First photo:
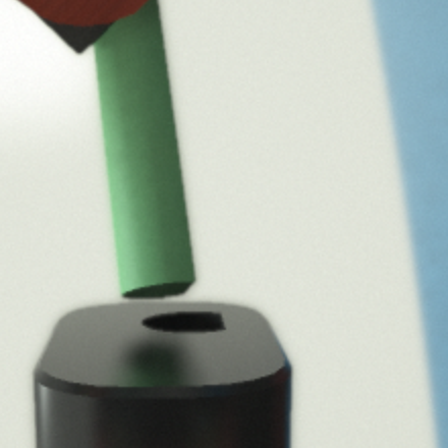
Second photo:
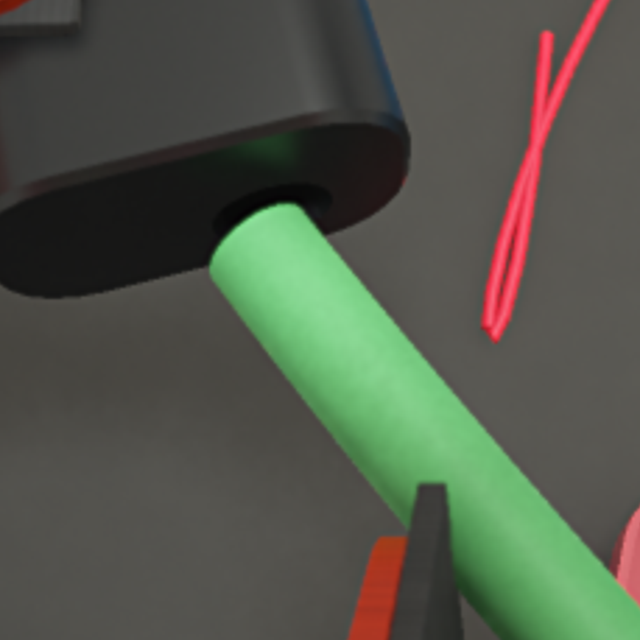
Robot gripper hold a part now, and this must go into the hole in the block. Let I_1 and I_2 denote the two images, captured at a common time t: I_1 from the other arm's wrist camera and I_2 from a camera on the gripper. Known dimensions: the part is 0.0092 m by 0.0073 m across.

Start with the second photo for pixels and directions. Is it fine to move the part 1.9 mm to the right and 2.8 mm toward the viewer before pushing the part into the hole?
No. That move goes the wrong way. Swing the part's back end 21° to the left and 6° away from the viewer, pivoting on its tip. Roll it 10° clockwise, as seen from its back end. Shift the part 1.9 mm to the right and 2.8 mm away from the viewer. Then slide it straight in.
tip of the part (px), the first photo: (165, 291)
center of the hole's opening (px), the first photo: (191, 321)
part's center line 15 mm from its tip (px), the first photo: (147, 151)
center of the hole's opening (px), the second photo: (272, 213)
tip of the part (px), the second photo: (257, 245)
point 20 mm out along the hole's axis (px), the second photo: (336, 436)
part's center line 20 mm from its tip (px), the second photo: (405, 430)
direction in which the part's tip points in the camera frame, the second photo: [-0.65, -0.65, 0.39]
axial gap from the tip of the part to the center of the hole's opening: 3.6 mm
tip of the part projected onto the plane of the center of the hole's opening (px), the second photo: (247, 206)
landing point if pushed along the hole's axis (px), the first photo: (165, 326)
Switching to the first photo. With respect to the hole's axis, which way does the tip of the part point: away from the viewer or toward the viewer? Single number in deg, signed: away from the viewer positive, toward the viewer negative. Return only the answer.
-20
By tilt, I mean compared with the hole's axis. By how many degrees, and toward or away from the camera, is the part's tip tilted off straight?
20 degrees, toward the camera.
